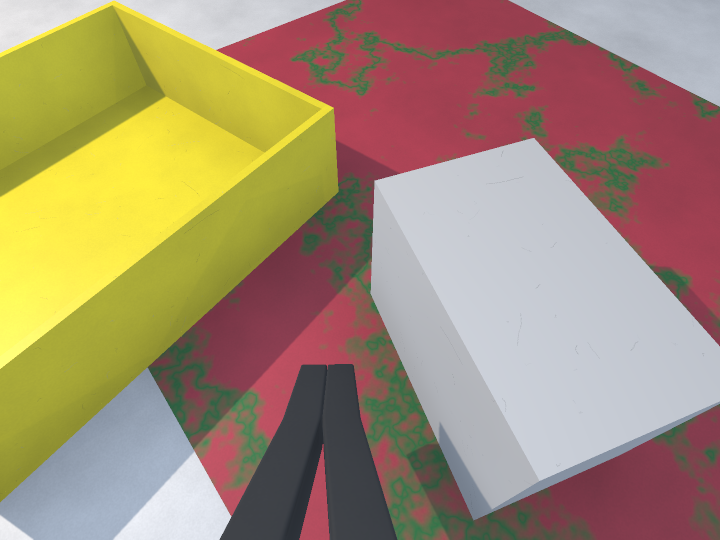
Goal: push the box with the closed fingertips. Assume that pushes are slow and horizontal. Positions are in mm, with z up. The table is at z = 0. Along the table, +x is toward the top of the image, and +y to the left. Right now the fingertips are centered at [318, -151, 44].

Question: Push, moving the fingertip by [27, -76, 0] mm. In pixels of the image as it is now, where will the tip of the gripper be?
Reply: [543, 306]

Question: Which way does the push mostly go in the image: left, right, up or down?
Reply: right

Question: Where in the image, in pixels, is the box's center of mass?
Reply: [504, 325]

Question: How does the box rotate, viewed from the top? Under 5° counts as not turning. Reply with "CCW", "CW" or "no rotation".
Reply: no rotation

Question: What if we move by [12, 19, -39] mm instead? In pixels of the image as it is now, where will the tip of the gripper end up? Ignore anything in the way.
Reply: [289, 386]

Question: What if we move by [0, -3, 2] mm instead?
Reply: [336, 376]

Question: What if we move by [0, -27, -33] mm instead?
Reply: [403, 410]

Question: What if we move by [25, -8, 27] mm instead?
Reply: [350, 269]

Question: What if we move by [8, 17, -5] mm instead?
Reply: [281, 360]

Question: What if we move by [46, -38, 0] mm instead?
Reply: [430, 264]
